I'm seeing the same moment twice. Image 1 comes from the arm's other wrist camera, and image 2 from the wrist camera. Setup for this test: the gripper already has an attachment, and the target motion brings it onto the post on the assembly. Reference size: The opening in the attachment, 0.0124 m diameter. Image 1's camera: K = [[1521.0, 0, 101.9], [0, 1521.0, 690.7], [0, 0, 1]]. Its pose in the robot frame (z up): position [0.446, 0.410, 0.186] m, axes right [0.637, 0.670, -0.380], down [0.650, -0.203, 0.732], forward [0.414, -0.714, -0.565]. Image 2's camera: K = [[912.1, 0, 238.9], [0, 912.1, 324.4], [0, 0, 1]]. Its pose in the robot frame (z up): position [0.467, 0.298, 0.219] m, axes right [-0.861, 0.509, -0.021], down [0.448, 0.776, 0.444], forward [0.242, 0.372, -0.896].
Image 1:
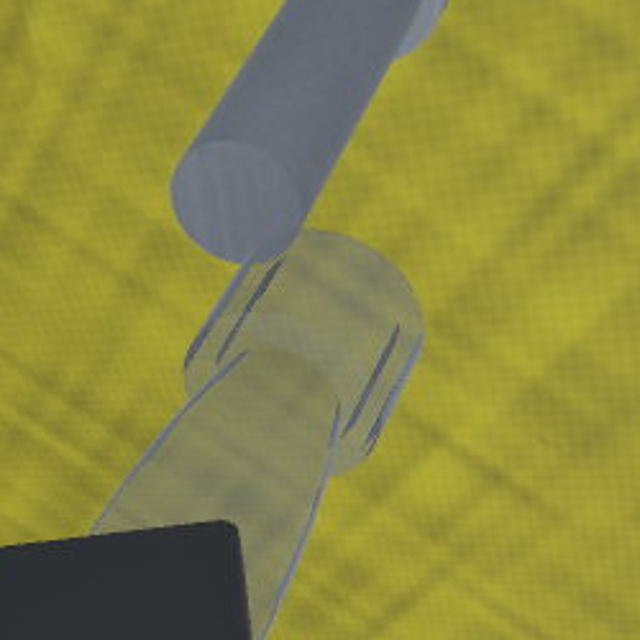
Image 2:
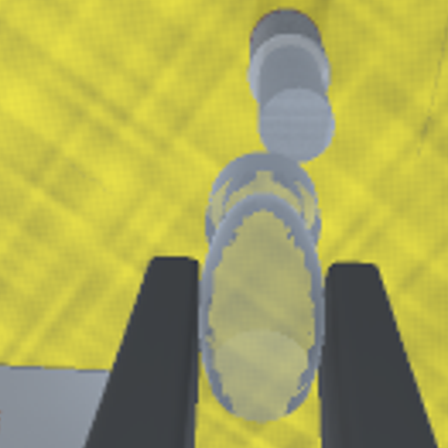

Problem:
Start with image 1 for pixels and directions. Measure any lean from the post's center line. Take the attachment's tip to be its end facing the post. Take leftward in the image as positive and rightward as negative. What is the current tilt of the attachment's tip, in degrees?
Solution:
-2°
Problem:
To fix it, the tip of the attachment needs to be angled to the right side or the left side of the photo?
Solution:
It needs to be angled to the left side.
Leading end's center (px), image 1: (327, 315)
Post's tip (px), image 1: (235, 204)
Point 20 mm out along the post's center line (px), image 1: (151, 343)
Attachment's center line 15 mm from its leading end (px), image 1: (263, 429)
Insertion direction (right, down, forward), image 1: [0.38, -0.73, 0.57]
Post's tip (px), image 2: (296, 126)
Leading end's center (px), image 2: (263, 204)
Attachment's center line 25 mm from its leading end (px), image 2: (262, 259)
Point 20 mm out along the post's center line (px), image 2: (301, 162)
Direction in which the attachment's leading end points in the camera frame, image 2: [0.03, -0.41, 0.91]
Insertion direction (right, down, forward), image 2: [0.02, -0.44, 0.90]
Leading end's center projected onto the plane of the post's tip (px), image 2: (263, 188)
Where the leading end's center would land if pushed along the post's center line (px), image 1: (354, 261)
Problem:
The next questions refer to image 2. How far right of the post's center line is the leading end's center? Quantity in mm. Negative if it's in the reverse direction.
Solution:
-6.0
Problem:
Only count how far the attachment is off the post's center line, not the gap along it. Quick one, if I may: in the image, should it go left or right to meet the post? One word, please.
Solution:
right
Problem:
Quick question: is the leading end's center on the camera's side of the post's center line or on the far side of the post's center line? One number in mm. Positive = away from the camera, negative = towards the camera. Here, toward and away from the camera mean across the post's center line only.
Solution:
9.8
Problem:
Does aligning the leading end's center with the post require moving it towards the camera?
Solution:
Yes
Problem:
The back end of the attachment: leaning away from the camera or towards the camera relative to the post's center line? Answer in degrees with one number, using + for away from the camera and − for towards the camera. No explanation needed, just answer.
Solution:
-2
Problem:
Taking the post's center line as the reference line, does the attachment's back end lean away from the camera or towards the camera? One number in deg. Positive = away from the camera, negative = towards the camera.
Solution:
-2
